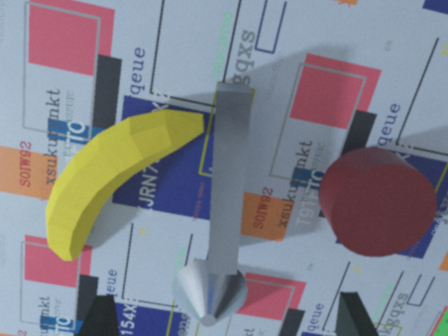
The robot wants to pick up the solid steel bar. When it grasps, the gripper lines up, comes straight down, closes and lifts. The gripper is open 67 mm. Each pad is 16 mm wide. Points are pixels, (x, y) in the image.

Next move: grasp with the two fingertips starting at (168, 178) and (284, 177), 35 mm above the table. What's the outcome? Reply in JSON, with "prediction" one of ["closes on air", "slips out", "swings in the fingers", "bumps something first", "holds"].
{"prediction": "closes on air"}
